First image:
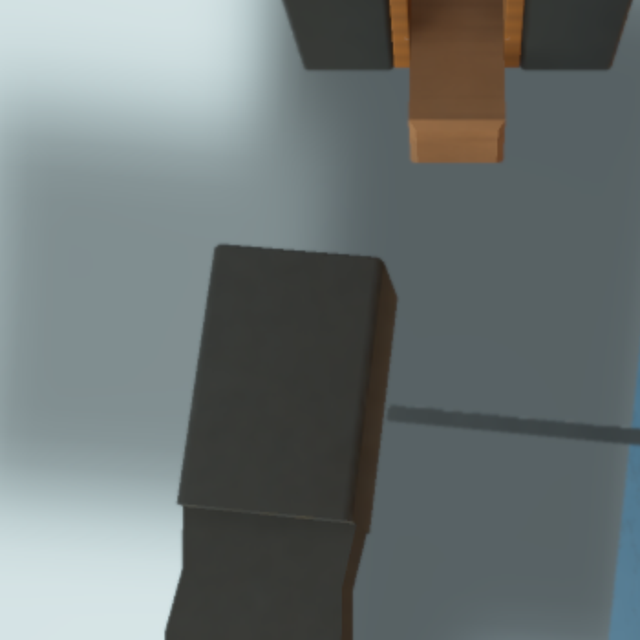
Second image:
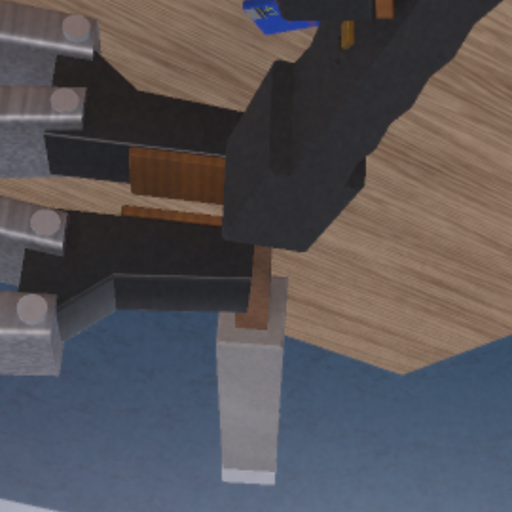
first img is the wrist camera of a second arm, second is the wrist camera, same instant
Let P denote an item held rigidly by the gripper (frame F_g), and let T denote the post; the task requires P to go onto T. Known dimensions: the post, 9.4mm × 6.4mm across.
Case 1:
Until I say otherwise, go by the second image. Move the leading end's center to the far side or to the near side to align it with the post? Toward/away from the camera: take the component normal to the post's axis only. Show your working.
The second image: leading end at [266, 196], post at [254, 160]
The first image: leading end at [310, 271], post at [457, 146]
Let g be the gap along the axis, d the offset away from the second image's camera, and s the offset to the right in the second image
s ≈ 1.9 mm
In the second image it looks -5.1 mm out along the axis: 0.54 g + 0.84 d - 0.01 s = -5.1
In the first image it looks 11.7 mm out along the axis: 0.78 g - 0.03 d + 0.63 s = 11.7
Solving: g = 12.9 mm, d = -14.4 mm
=> far side
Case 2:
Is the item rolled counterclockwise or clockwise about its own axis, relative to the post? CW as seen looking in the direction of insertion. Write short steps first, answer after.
Across its leading end, its midline runs from [223, 188] to [309, 203]
Matched to the post, that would run from [223, 186] to [309, 205]
So it's rolled about 3° counterclockwise
=> counterclockwise
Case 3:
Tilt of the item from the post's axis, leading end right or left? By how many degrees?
left, 15°
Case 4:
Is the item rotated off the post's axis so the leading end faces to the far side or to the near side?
far side
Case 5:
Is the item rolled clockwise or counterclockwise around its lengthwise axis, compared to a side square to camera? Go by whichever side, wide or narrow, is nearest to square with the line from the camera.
counterclockwise
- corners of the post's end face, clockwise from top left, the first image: [416, 130], [498, 130], [496, 162], [417, 162]
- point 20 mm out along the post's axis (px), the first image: [457, 319]
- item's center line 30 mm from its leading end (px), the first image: [269, 580]
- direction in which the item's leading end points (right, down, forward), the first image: [0.11, -0.98, 0.16]
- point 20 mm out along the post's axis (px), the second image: [255, 84]
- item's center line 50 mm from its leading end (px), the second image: [393, 22]
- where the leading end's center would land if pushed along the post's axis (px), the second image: [265, 239]
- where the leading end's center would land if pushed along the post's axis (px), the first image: [317, 164]
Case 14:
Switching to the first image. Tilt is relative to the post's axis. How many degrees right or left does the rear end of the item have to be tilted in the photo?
5° right.
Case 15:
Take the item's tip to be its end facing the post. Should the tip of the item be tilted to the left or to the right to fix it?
The tip should be tilted to the left.
